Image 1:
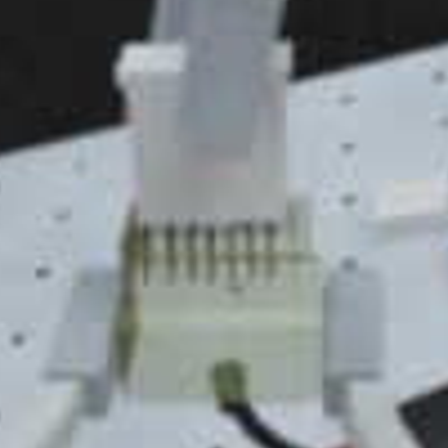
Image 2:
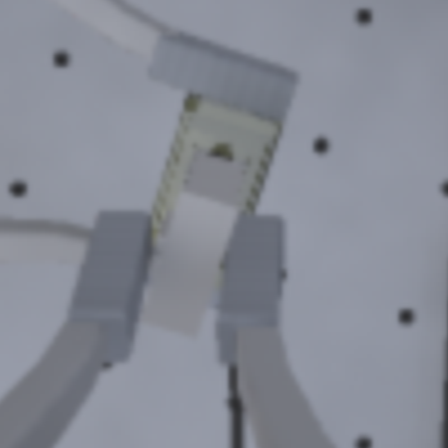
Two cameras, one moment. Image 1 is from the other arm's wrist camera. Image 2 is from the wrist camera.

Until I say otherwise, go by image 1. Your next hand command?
It's lined up and straight, so push it straight in.
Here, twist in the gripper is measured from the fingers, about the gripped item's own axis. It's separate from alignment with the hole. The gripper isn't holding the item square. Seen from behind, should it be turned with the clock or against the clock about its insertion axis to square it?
It should be turned against the clock.
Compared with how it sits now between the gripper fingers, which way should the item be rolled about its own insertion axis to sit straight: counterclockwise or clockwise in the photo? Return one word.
counterclockwise
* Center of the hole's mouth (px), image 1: x=218, y=219
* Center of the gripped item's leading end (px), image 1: x=215, y=209
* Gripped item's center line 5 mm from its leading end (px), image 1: x=213, y=174
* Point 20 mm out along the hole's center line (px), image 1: x=209, y=72
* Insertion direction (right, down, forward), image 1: [0.00, 0.87, 0.49]
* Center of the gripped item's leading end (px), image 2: x=204, y=212
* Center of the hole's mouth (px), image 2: x=204, y=211
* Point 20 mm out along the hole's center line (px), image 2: x=188, y=262
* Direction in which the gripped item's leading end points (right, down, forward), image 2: [0.01, -0.28, 0.96]
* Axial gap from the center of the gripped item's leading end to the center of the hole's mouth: 1.4 mm
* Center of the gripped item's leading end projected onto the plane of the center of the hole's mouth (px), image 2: x=205, y=209
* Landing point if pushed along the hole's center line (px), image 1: x=216, y=219
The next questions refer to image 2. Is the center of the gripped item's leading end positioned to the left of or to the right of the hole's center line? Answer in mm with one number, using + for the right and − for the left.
0.1
